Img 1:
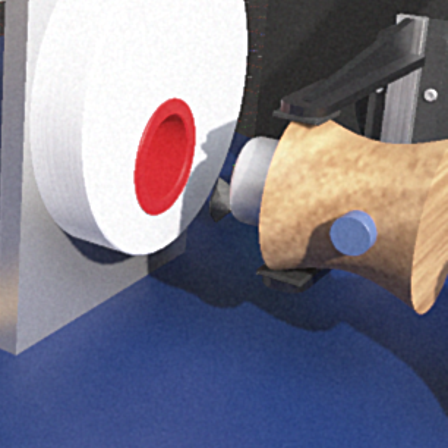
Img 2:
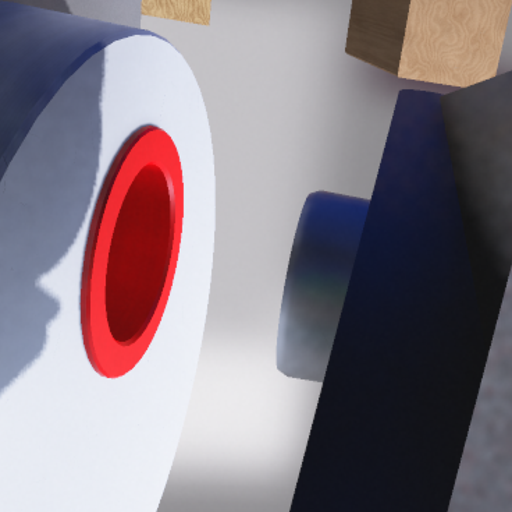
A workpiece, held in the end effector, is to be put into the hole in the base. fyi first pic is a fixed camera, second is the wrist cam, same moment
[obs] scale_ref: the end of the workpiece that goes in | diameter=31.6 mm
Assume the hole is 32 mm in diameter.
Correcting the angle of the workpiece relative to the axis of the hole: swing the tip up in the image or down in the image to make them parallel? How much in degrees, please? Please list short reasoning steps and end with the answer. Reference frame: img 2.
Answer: Tip at (296, 281)
10 mm back along its center line: (354, 292)
If it were straight, that would be at (354, 292)
The difference has a component of 0.1 px up in the image
At about 5.93 px/mm, that's 0.1 / 5.93 = 0.0 mm
Its tail end leans asin(0.0 / 10) = 0° that way
So: 0 degrees
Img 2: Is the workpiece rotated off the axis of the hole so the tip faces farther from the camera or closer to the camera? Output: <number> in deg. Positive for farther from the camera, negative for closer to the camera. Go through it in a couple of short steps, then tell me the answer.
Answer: If it were straight, the workpiece would be seen about 84° from end-on
It's seen about 84° from end-on
Its tail end leans 84 - 84 = 0°
So: 0
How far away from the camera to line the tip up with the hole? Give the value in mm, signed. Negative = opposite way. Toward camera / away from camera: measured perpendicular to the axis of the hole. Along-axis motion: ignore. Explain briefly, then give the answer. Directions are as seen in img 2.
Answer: Img 2: tip at (296, 281), hole at (144, 254)
Img 1: tip at (248, 178), hole at (167, 157)
Let g be the gap along the axis, d the offset away from img 2's camera, and s the offset downward in img 2
s ≈ 0.0 mm
In img 2 it looks 23.9 mm out along the axis: 0.95 g + 0.3 d = 23.9
In img 1 it looks 29.6 mm out along the axis: 0.89 g - 0.45 d + 0.03 s = 29.6
Solving: g = 28.3 mm, d = -9.9 mm
So: 9.9
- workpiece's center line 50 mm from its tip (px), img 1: (389, 213)
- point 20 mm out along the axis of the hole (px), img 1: (217, 169)
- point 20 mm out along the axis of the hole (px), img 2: (256, 274)
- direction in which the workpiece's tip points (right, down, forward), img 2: [-0.98, -0.18, -0.09]
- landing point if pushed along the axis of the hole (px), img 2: (125, 250)
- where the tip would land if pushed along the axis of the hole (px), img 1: (179, 161)
